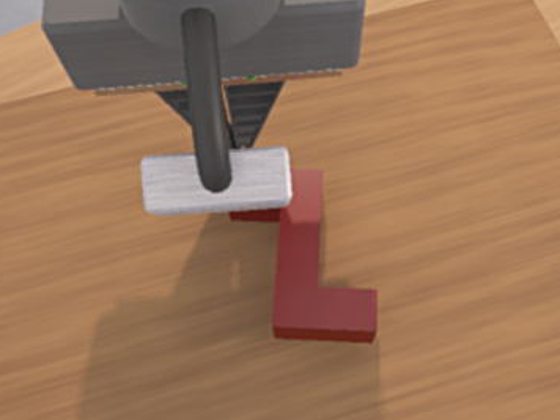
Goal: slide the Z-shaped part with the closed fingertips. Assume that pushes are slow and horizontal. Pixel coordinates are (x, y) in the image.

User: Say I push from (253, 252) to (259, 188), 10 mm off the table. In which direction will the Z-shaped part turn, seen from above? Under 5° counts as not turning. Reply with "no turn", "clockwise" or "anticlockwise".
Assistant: clockwise
